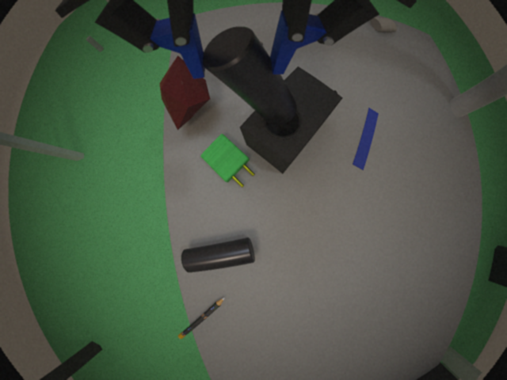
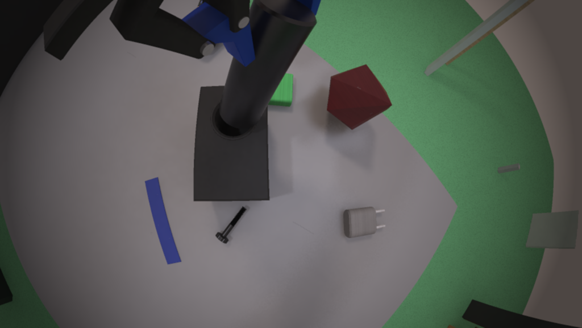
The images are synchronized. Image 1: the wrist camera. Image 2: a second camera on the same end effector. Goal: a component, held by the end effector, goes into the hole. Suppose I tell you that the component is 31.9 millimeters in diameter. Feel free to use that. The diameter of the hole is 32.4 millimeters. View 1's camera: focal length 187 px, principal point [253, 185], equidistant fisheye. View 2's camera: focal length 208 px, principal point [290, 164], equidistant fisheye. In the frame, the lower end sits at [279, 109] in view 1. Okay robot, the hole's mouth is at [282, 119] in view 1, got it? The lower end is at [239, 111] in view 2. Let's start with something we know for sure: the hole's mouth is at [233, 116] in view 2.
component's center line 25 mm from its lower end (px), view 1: [269, 96]
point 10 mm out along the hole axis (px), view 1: [283, 115]
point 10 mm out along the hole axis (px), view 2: [232, 111]
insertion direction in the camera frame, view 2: [-0.16, 0.16, 0.97]
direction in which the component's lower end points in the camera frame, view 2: [-0.42, 0.39, 0.82]
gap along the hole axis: 12.6 mm
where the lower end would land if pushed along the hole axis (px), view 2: [240, 118]
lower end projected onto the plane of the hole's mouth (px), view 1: [278, 115]
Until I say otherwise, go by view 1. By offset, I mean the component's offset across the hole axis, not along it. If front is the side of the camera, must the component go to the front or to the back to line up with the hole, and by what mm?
To the front, 4.0 mm.
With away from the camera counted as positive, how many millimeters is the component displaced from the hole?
4.0 mm
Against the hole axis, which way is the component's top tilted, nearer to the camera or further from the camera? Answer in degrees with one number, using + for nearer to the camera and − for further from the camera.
5
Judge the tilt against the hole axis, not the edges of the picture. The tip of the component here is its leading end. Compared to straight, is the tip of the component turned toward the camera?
No
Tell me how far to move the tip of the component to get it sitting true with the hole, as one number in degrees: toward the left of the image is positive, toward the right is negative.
21°
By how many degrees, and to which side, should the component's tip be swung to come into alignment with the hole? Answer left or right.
21 degrees, left
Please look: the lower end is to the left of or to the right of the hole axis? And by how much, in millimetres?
4.5 mm left
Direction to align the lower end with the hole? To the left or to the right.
right
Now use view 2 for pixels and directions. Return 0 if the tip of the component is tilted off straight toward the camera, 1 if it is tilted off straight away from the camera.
0
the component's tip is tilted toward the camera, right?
yes
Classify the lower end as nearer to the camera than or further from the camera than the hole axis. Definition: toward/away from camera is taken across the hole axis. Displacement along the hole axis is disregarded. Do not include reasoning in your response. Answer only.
nearer
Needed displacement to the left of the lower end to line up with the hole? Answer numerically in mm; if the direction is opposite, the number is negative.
5.3
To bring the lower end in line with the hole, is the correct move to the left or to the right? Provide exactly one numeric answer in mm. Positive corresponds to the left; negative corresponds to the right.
5.3
